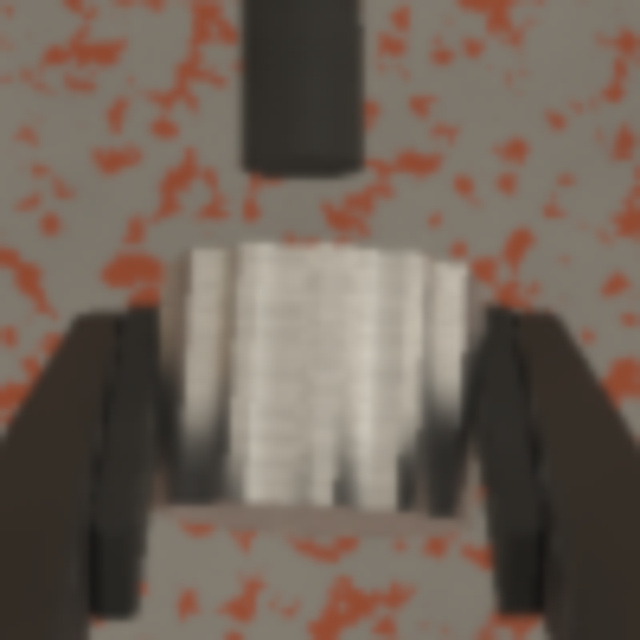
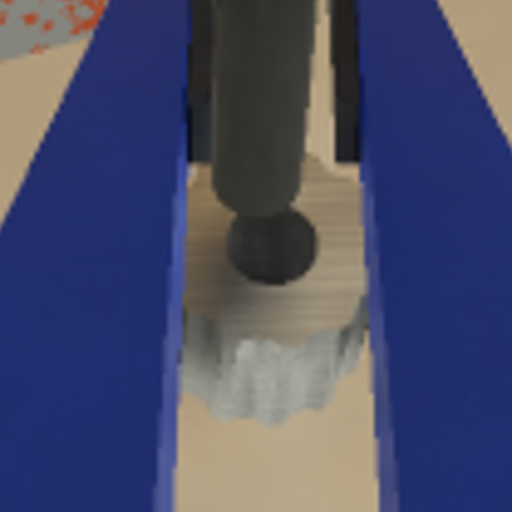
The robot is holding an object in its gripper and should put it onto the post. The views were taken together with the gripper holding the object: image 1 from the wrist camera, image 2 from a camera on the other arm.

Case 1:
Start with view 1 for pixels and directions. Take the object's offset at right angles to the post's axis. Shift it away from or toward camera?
Away

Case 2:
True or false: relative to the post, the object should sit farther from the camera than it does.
True

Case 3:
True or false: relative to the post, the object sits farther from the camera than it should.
False

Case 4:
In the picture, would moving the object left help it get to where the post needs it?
Yes

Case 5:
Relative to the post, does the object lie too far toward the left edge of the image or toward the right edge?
It lies too far toward the right edge.

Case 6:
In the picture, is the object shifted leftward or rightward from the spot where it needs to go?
It's shifted rightward.

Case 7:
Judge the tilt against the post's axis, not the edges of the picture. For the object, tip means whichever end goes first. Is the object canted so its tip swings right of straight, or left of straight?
Right

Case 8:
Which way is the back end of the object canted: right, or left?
It's canted left.

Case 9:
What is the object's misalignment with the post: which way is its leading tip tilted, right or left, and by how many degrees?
Right, 3 degrees
